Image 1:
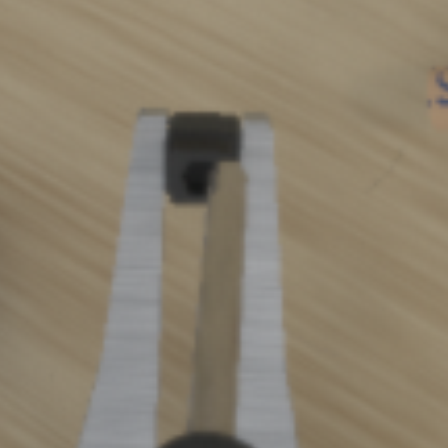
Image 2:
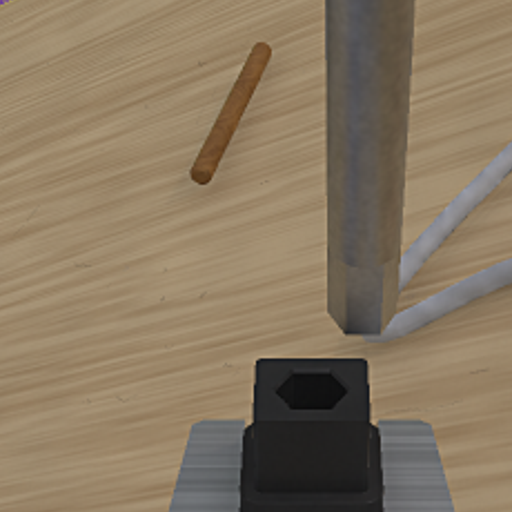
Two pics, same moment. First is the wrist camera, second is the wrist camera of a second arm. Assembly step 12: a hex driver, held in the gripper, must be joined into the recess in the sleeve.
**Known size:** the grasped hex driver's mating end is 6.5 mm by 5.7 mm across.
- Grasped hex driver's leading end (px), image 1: (228, 174)
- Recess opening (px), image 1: (201, 178)
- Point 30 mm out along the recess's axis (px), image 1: (196, 232)
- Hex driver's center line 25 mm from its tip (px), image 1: (223, 259)
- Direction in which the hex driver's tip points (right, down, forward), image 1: [0.09, -0.71, 0.69]
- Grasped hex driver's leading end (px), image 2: (362, 314)
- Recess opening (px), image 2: (311, 388)
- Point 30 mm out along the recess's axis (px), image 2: (311, 91)
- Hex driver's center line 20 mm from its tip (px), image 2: (366, 154)
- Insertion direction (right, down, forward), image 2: [0.00, 0.78, 0.62]
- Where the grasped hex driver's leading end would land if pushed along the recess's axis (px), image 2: (360, 370)
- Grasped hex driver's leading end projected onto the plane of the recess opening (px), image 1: (229, 164)
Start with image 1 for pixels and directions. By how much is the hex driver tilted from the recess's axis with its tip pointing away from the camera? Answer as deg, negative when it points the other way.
-16.0
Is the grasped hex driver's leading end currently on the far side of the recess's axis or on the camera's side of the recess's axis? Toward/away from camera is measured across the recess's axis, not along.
Camera's side
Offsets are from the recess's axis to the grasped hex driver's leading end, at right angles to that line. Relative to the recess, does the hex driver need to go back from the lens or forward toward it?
Back from the lens, 3.0 mm.
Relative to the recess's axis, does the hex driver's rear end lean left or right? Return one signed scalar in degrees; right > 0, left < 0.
-0.8
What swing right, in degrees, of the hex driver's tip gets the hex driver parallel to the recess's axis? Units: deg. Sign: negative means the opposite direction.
-0.8
